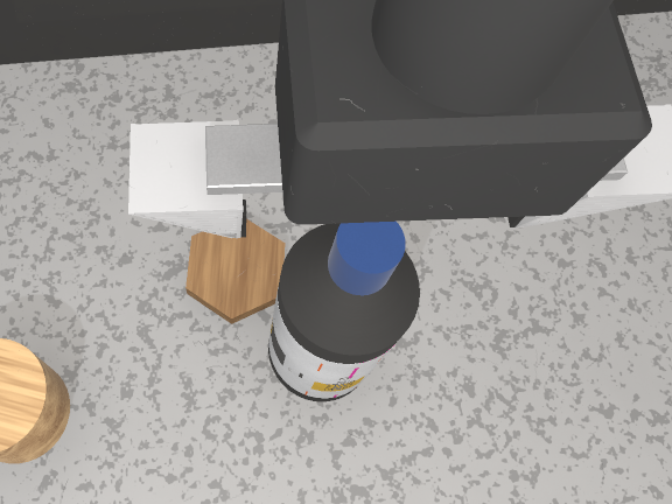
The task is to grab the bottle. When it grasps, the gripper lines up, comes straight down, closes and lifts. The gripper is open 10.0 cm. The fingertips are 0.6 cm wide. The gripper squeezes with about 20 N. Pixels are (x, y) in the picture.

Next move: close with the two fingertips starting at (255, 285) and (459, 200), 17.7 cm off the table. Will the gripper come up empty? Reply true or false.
false
